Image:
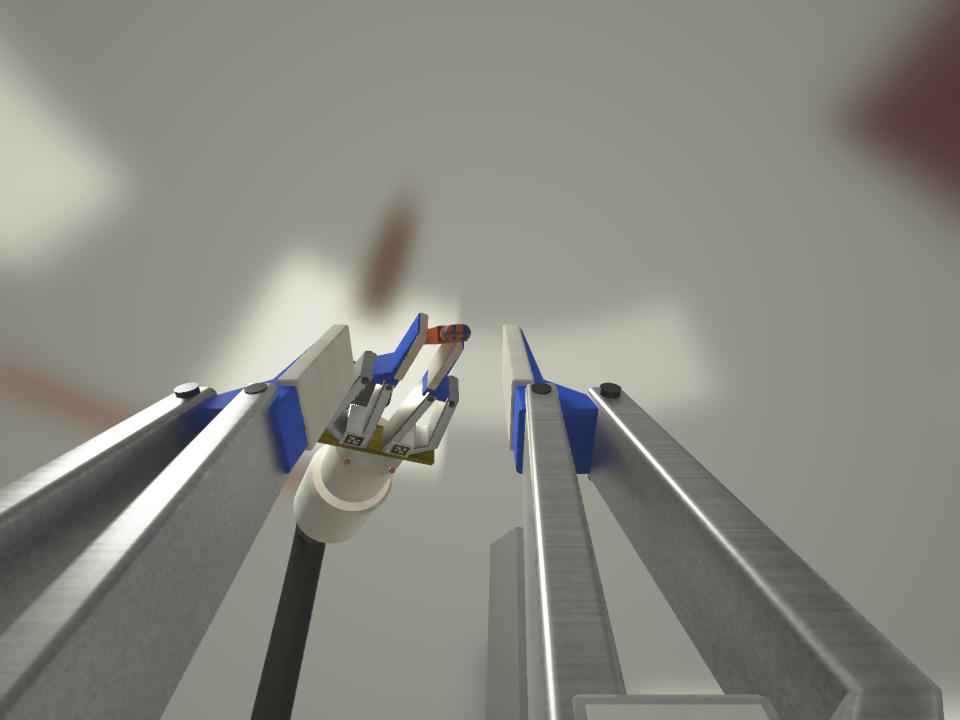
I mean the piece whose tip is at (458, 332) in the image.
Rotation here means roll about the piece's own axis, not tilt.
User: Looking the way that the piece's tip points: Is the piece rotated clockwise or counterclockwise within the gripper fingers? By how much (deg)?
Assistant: clockwise, 20°
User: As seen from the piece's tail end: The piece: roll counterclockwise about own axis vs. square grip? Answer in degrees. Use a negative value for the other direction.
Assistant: -20
